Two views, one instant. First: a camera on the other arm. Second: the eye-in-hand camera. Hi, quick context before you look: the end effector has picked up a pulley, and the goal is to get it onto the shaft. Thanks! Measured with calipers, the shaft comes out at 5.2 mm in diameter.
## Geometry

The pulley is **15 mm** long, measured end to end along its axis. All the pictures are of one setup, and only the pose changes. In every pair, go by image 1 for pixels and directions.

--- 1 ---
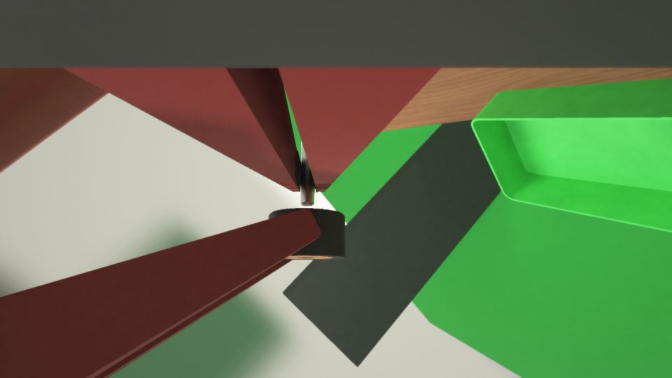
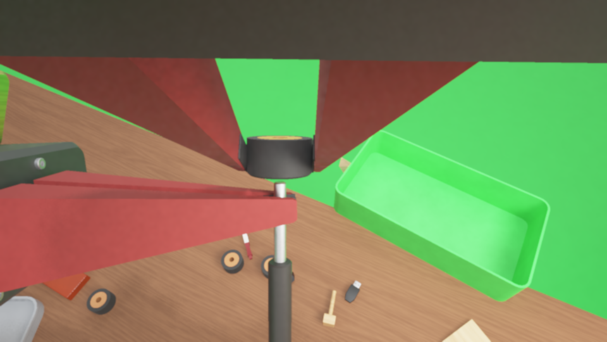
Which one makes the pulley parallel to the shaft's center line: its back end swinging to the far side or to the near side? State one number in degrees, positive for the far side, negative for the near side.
0
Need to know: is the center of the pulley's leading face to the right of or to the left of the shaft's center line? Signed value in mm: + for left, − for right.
0

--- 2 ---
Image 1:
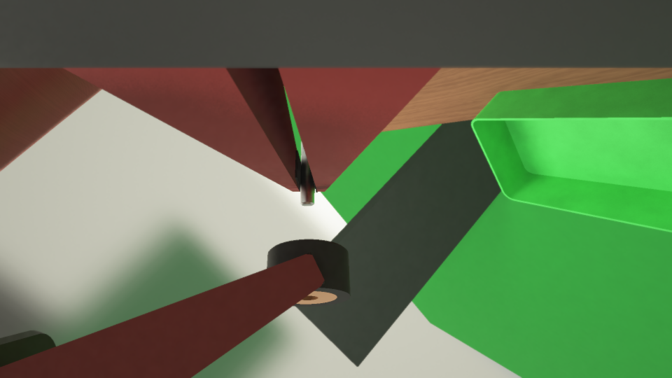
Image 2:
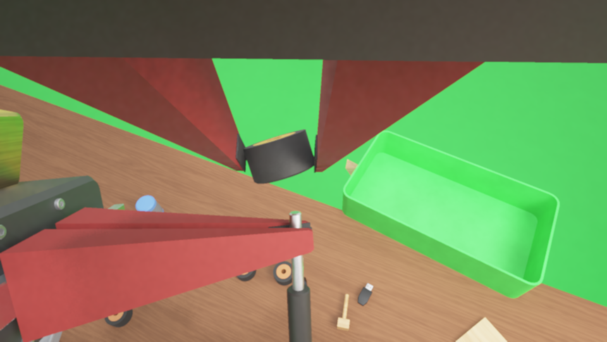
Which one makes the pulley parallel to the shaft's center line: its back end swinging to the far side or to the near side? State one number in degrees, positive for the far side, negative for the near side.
15
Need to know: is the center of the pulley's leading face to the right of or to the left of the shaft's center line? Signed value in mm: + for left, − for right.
-1
